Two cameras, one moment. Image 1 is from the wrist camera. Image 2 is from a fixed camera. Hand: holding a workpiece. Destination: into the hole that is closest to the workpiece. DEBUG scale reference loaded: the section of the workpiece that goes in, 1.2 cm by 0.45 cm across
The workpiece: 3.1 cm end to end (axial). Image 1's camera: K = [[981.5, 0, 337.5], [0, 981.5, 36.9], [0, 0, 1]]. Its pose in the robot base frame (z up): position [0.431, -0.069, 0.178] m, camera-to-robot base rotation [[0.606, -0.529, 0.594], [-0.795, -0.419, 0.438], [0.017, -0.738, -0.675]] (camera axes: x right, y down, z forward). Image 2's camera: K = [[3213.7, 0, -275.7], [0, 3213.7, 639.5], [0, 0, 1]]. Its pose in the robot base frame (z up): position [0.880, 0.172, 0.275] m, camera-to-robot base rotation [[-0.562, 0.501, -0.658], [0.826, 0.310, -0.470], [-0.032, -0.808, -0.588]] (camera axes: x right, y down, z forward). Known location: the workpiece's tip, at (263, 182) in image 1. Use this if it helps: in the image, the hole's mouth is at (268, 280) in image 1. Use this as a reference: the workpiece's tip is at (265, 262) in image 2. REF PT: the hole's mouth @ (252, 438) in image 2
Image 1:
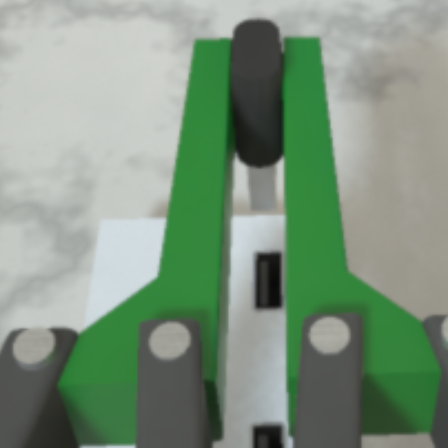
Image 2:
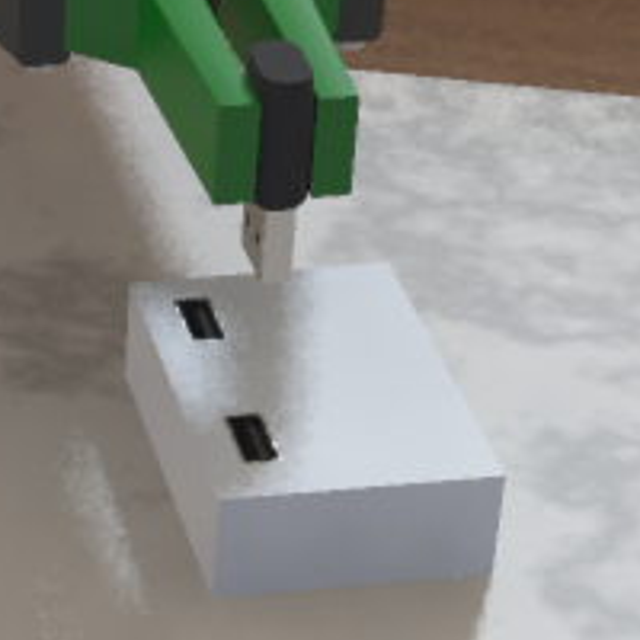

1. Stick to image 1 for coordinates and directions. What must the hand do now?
It's lined up and straight, so guide it straight in.

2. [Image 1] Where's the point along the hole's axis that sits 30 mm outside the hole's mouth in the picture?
(263, 179)

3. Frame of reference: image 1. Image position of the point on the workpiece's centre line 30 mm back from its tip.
(256, 54)

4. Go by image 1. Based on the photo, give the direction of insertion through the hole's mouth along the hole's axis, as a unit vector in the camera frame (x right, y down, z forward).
[-0.02, 0.74, 0.67]

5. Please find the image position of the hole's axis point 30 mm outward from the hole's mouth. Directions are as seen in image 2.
(266, 259)

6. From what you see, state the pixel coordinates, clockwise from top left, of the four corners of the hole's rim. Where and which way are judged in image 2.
(225, 417), (259, 414), (279, 459), (245, 462)

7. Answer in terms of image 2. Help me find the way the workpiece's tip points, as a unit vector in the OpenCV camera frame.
[0.03, 0.81, 0.59]

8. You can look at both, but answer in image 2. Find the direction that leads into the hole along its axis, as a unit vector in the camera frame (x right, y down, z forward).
[0.03, 0.81, 0.59]

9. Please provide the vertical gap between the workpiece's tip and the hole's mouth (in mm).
29.4 mm

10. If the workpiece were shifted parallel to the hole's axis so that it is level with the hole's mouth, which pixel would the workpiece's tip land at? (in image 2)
(252, 437)

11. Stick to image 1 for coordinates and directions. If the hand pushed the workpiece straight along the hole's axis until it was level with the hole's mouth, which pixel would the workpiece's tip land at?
(268, 281)

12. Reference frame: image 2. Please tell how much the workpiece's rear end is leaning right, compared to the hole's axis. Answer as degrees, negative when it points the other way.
0

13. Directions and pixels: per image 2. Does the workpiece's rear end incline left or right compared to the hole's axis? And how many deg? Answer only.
0°
